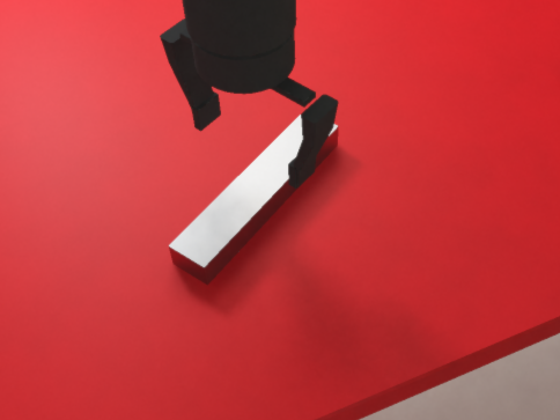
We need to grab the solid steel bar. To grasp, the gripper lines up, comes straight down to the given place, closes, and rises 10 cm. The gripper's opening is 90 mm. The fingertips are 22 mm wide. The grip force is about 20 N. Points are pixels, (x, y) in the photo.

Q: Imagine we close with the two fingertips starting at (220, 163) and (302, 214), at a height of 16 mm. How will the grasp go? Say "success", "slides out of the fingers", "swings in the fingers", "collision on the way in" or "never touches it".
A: success
